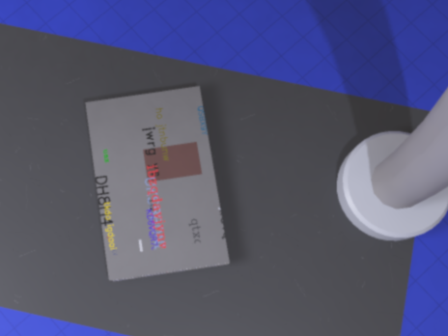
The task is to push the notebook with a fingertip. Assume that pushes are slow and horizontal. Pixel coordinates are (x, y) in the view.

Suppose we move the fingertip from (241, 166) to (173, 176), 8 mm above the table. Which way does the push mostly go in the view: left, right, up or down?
left

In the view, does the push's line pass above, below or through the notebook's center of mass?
Through it

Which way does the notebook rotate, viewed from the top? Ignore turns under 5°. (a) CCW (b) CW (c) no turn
c
